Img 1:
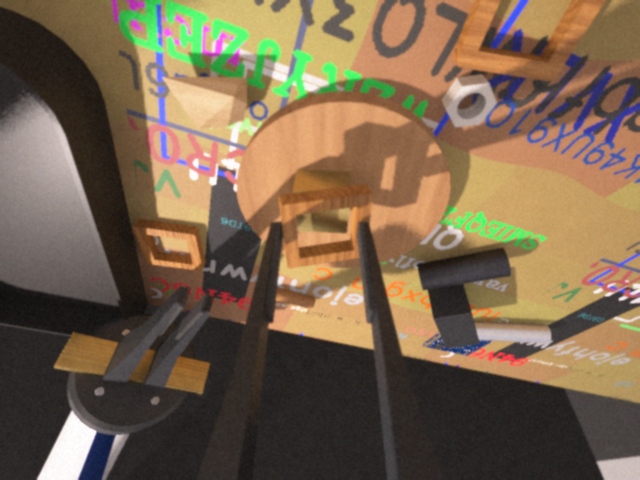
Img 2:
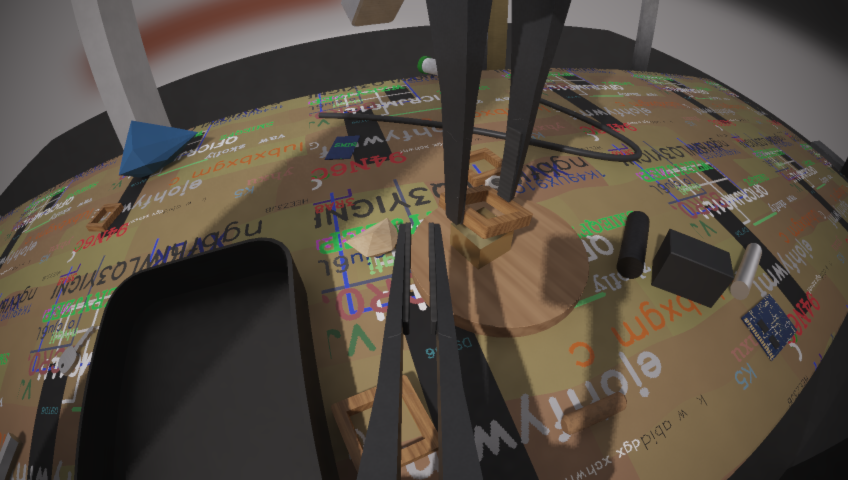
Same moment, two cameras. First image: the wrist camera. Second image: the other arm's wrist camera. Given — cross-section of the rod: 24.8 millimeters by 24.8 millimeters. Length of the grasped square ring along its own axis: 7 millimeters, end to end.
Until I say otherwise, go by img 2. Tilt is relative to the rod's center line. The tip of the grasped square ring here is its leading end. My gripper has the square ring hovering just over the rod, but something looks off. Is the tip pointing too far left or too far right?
Too far left.
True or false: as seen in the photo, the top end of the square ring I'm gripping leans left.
False
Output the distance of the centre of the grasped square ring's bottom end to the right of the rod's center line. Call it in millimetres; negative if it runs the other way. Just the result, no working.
0.5
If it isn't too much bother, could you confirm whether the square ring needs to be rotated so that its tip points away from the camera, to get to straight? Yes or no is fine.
Yes
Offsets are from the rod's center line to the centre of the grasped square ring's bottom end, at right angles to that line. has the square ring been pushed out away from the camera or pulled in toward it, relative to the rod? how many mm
pushed out away from the camera, 1.6 mm
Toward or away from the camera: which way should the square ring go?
Toward the camera
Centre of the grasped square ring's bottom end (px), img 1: (324, 223)
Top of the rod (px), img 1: (321, 213)
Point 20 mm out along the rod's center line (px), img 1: (318, 246)
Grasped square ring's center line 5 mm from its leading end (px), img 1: (326, 230)
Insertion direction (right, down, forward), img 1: [0.06, -0.74, 0.67]
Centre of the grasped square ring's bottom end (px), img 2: (484, 215)
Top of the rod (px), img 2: (482, 226)
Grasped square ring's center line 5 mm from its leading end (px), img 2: (486, 206)
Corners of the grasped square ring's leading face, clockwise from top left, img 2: (436, 204), (484, 195), (530, 225), (483, 240)
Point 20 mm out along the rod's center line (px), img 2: (485, 197)
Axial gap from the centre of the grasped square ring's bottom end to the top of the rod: 6.9 mm
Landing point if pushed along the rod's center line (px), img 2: (483, 224)
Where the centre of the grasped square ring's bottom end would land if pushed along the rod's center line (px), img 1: (324, 212)
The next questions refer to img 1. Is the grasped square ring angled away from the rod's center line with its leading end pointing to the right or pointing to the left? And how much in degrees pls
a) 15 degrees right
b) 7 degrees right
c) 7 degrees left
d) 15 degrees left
d
